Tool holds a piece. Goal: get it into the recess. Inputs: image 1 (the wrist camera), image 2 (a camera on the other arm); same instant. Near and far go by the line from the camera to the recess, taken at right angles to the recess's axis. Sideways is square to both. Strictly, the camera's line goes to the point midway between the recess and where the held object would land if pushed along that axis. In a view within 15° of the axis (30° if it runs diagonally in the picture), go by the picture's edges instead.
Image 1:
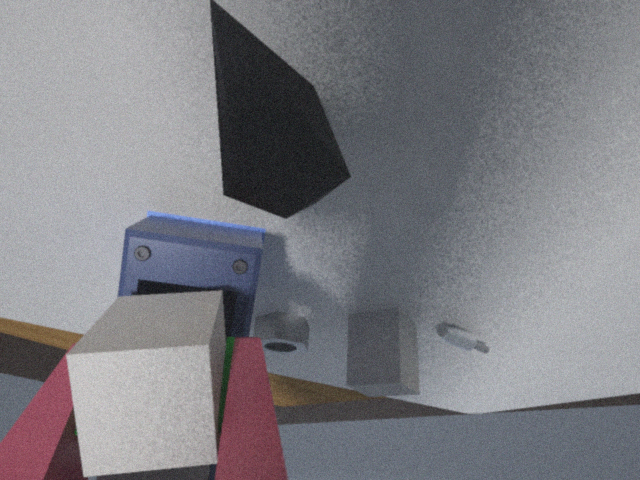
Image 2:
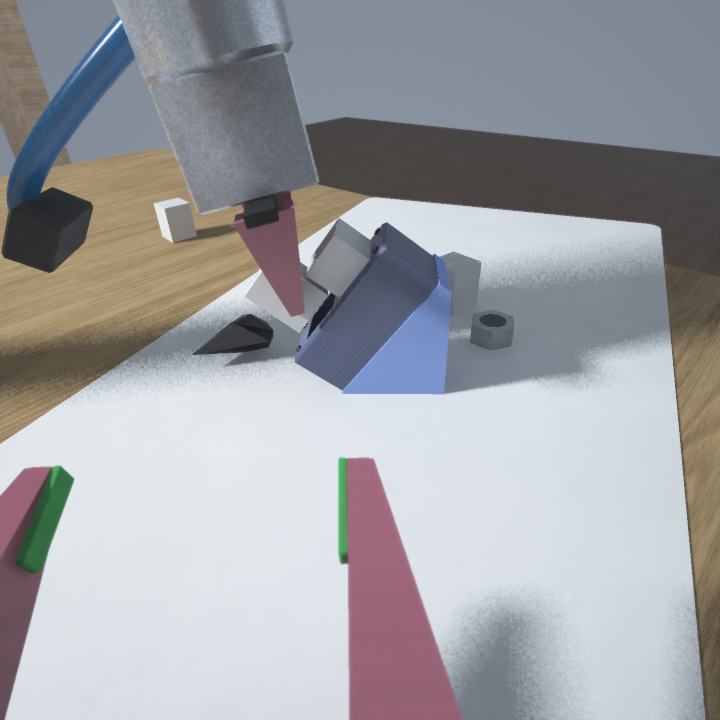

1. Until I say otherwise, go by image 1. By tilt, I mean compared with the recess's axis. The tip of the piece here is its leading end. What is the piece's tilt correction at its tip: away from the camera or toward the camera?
The tip needs 2.2° away from the camera.
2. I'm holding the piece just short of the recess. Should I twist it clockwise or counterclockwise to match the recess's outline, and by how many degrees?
Clockwise, 11.5 degrees.
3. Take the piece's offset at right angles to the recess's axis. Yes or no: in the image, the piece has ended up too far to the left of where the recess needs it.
Yes
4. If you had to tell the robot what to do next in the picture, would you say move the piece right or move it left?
I'd say move it right.
